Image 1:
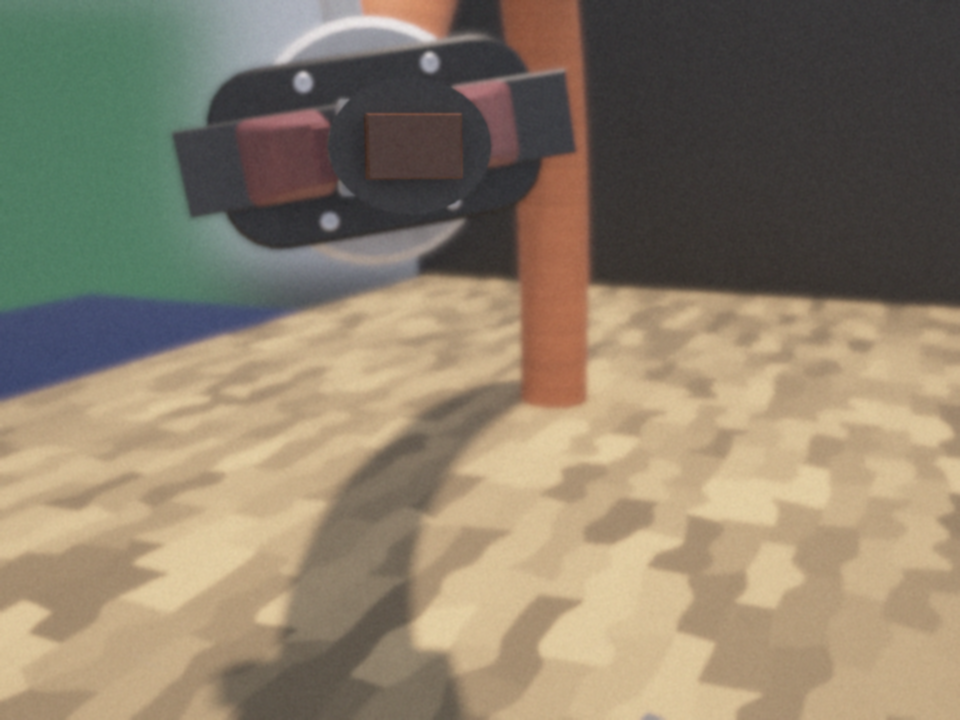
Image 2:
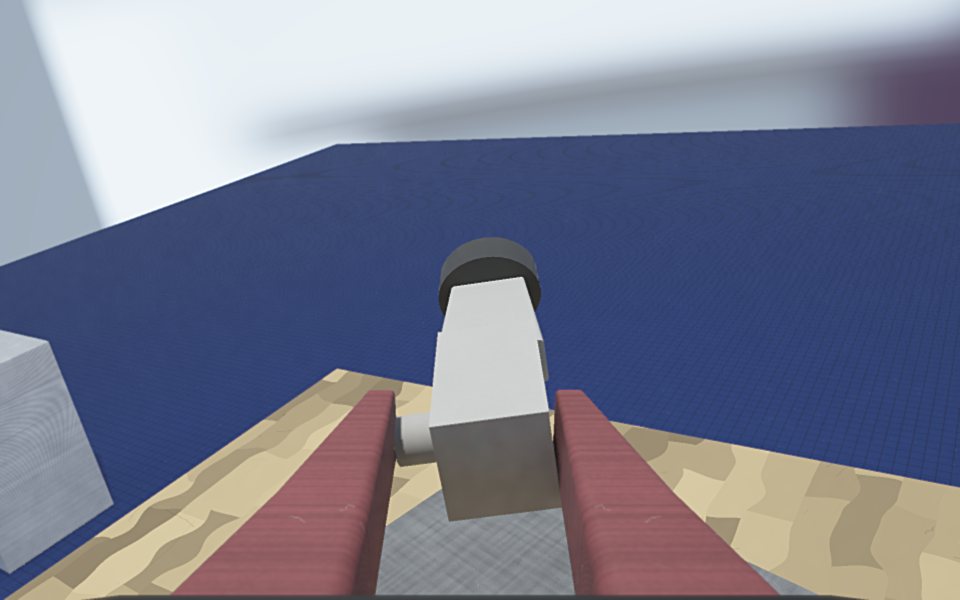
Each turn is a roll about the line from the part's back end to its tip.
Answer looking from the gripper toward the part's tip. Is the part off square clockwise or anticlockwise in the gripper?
Anticlockwise
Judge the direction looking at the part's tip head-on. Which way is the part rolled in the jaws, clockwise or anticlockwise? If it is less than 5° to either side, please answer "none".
Clockwise
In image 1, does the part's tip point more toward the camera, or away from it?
Toward
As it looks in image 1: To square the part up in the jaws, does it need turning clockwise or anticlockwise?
Anticlockwise
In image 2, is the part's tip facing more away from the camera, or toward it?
Away
